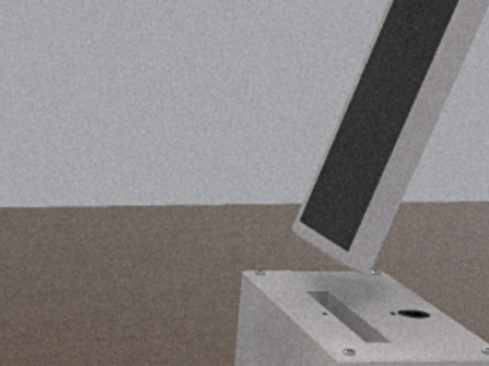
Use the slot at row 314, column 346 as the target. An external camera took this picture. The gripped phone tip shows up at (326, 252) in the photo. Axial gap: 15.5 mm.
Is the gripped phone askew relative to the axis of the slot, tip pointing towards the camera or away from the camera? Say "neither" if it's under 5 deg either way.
Towards

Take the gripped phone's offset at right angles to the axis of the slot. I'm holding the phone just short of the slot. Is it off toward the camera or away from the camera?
It's off away from the camera.

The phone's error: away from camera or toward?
Away from the camera.

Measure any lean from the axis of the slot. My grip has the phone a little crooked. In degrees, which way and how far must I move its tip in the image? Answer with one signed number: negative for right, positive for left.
-17°

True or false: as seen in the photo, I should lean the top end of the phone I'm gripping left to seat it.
True
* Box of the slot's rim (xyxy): [304, 289, 393, 342]
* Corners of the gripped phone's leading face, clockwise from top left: (293, 232), (308, 238), (363, 275), (347, 269)
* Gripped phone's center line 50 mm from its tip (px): (384, 119)
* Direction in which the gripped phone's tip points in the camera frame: [-0.36, 0.89, 0.27]
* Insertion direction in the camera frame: [-0.04, 0.93, 0.37]
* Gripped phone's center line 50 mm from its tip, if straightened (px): (342, 111)
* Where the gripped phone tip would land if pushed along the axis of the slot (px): (322, 294)
